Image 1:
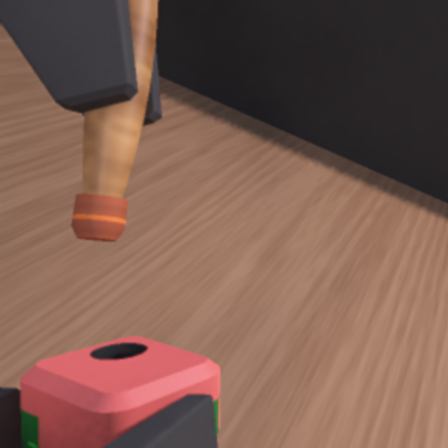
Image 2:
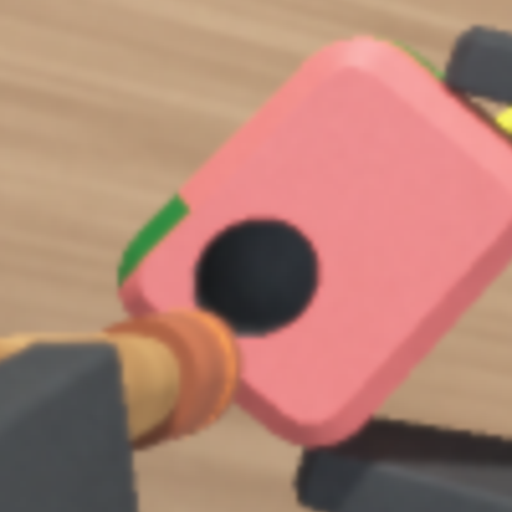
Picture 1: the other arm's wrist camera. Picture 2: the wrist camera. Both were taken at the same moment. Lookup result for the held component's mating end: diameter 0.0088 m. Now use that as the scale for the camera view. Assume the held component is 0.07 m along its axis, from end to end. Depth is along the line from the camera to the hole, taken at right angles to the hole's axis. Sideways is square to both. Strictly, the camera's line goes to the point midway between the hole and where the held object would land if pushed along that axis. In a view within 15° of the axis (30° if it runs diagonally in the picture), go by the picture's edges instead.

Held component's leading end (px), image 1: [96, 239]
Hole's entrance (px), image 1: [119, 351]
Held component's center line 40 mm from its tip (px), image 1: [123, 52]
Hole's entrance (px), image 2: [256, 277]
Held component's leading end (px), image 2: [199, 367]
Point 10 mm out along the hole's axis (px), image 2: [230, 292]
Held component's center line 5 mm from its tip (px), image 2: [161, 377]
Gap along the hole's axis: 23.8 mm
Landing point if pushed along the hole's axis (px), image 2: [264, 320]
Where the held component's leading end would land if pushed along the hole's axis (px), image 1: [97, 353]
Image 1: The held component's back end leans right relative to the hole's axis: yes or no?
Yes
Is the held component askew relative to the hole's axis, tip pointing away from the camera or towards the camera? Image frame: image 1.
Towards
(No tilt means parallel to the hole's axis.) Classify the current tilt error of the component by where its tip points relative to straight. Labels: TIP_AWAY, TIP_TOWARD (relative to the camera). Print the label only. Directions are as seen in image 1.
TIP_TOWARD
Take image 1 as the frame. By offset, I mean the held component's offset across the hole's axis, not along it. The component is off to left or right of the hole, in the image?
Left
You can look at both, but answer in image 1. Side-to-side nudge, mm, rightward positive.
3.7 mm
